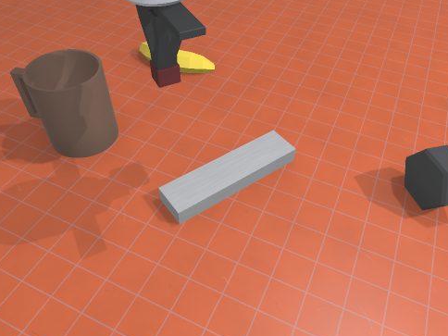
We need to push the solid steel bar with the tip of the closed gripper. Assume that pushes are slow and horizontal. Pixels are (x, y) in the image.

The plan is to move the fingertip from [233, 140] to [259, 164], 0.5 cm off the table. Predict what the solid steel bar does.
It slides, and turns clockwise by about 25° (seen from above).
